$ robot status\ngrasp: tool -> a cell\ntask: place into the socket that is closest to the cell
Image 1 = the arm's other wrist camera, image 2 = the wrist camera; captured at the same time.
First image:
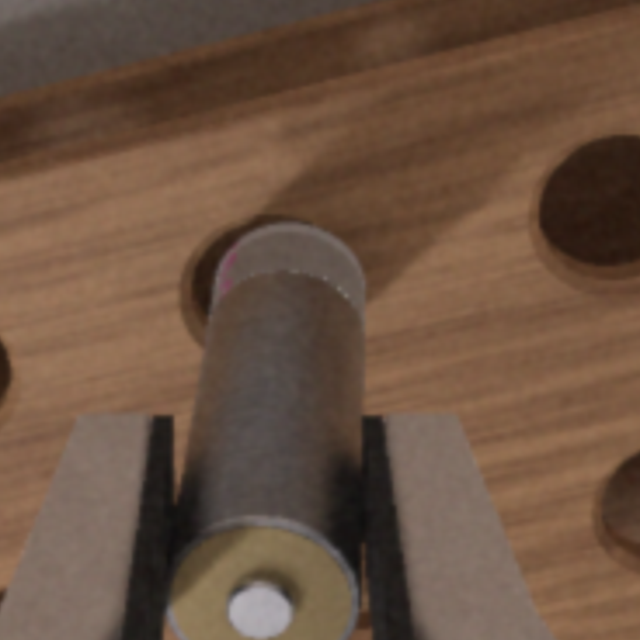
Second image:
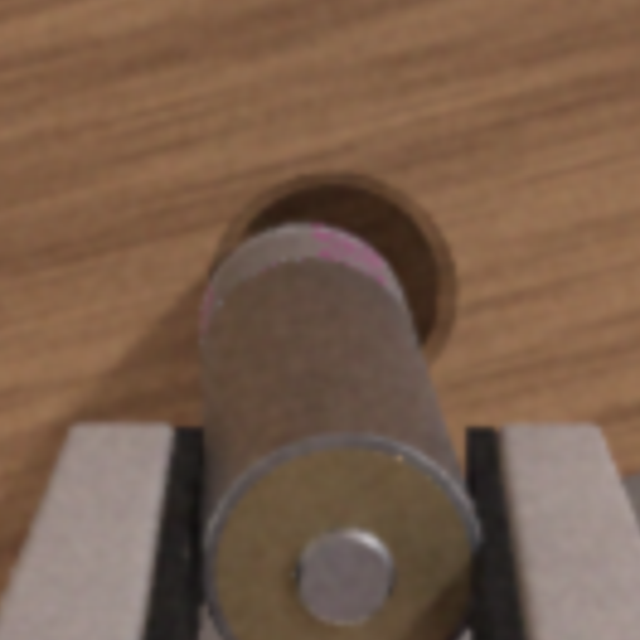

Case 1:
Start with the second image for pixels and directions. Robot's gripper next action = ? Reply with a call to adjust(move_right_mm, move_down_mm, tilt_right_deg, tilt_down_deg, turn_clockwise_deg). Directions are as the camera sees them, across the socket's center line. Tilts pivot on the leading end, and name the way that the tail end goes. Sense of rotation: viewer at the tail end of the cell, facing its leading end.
adjust(2.0, -1.7, -3, 1, 0)
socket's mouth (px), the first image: x=269, y=296
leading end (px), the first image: x=290, y=289
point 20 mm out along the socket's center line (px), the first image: x=269, y=398
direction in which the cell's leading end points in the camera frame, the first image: [0.05, -0.48, 0.88]
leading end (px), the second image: x=303, y=324
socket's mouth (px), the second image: x=332, y=294
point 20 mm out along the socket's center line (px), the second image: x=332, y=374
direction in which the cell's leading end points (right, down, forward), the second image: [-0.05, -0.25, 0.97]
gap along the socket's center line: 1.8 mm
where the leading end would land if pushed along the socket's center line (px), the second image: x=303, y=318
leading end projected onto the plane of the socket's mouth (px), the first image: x=290, y=281
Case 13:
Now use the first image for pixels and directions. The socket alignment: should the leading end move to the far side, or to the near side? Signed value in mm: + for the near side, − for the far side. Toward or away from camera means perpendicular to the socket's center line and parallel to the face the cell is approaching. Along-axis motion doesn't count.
-1.7
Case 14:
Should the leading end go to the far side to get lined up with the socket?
yes
